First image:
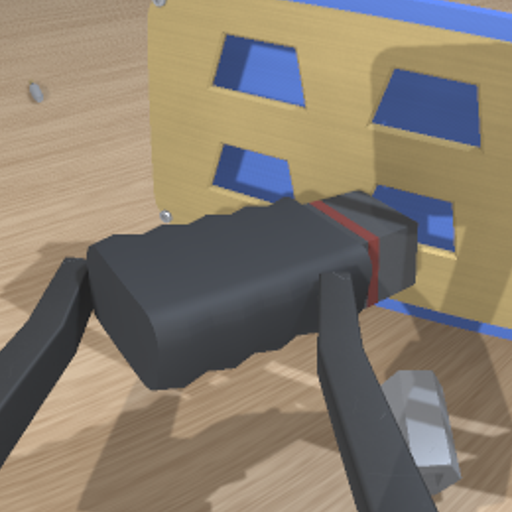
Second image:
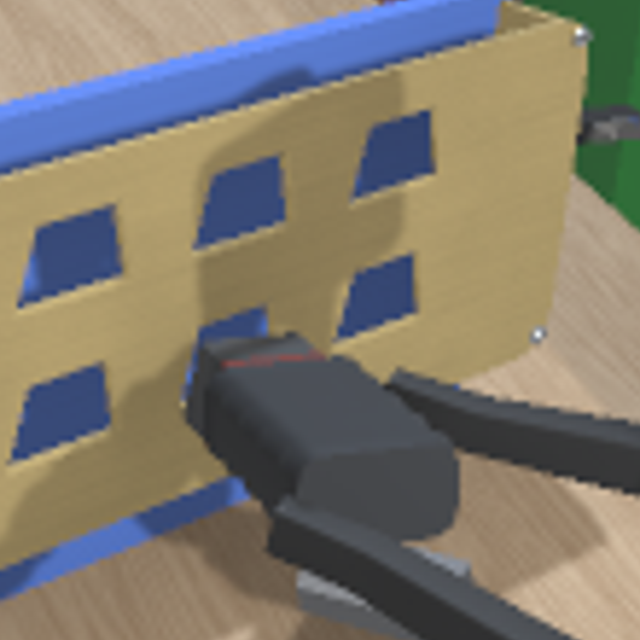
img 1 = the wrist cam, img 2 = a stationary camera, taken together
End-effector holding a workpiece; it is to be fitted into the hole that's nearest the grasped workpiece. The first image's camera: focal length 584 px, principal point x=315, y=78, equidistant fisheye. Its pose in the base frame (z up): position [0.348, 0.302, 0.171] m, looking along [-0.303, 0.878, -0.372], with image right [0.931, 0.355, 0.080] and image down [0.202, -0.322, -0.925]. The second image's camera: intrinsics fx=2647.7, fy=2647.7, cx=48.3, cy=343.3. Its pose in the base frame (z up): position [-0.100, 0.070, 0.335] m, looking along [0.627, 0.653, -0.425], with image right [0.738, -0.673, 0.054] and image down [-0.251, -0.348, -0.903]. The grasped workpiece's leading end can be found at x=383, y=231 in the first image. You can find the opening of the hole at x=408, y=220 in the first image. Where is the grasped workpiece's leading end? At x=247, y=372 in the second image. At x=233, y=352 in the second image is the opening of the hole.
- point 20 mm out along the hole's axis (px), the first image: x=393, y=256
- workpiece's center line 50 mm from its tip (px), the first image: x=249, y=277
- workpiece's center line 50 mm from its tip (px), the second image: x=319, y=441
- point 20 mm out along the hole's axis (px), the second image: x=295, y=382
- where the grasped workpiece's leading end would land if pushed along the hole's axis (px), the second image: x=217, y=357
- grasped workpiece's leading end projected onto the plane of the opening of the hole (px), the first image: x=391, y=214
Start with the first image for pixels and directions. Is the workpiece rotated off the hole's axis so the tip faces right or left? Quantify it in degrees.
right, 29.1 deg
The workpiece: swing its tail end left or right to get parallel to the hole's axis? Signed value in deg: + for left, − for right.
-29.1
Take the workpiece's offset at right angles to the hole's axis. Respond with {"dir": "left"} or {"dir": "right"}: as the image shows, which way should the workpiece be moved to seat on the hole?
{"dir": "right"}
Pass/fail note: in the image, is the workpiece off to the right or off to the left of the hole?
Off to the left
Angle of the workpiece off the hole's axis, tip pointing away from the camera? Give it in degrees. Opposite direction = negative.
3.2
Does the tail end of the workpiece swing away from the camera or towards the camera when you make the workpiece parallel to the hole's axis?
away
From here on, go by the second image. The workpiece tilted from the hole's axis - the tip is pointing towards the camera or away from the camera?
away
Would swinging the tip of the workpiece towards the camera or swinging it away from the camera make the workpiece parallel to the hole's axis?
towards
